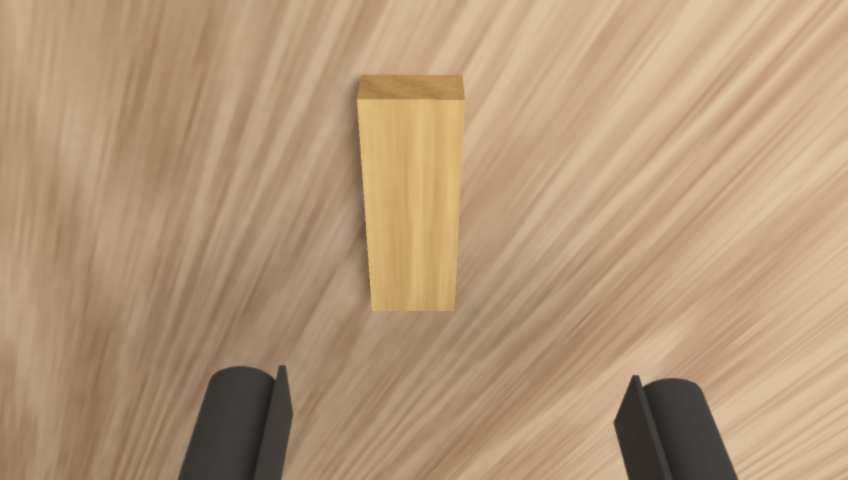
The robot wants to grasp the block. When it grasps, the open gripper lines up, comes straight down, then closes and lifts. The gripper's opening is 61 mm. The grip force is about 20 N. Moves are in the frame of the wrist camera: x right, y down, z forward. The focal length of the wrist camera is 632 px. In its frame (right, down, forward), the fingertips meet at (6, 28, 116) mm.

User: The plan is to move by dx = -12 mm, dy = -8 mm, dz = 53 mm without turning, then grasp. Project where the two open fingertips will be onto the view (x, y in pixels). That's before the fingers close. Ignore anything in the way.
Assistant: (287, 312) and (515, 319)

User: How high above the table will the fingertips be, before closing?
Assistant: 6 mm

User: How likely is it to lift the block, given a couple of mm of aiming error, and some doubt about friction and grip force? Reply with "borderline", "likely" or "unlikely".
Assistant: borderline

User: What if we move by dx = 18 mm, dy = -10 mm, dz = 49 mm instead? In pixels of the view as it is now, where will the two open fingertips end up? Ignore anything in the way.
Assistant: (401, 307) and (633, 314)
